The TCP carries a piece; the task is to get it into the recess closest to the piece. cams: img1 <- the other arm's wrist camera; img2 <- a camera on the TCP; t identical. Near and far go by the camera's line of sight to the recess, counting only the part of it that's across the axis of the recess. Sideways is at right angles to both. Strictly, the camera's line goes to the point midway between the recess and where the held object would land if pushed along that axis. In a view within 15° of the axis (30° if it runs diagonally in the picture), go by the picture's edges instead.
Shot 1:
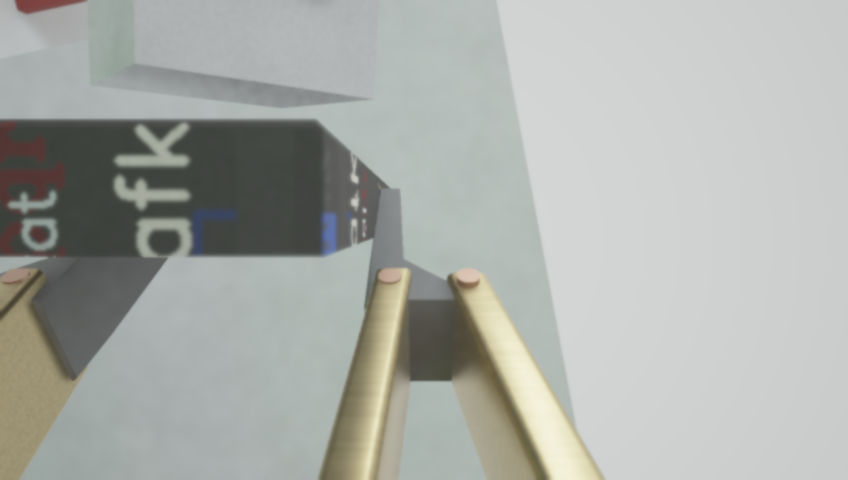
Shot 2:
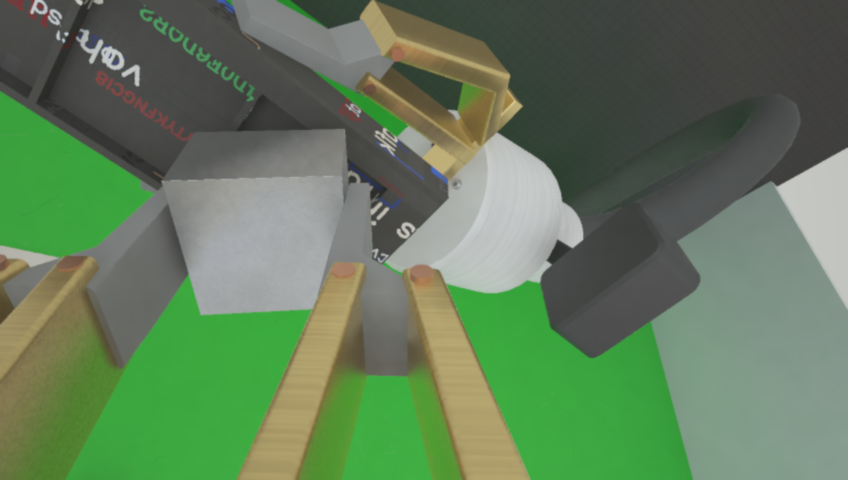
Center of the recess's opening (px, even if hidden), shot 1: [188, 158]
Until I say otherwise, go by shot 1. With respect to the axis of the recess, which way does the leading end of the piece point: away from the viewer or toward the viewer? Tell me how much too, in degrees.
Away, 7°
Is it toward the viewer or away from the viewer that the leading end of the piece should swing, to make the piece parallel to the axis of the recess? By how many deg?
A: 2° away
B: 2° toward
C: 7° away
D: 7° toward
D
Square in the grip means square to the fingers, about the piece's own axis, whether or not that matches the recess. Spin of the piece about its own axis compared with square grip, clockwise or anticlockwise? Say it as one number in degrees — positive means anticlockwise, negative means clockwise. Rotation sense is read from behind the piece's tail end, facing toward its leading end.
0
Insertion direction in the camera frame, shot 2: [0.02, -0.54, 0.84]
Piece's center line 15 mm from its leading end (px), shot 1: [229, 12]
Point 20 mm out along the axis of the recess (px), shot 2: [270, 226]
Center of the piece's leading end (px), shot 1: [228, 92]
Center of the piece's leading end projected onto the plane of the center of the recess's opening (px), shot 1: [229, 160]
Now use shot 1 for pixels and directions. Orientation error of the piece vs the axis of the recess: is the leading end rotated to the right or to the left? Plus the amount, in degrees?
Left, 1°
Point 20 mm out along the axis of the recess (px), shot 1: [186, 53]
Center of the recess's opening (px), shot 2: [286, 194]
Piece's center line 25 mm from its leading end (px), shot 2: [268, 241]
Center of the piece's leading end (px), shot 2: [280, 195]
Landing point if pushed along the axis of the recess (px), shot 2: [290, 175]
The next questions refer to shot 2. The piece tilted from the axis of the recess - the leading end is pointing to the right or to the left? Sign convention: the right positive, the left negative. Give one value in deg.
-6
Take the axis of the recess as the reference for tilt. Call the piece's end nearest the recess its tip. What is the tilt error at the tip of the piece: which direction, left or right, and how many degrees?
Left, 6°
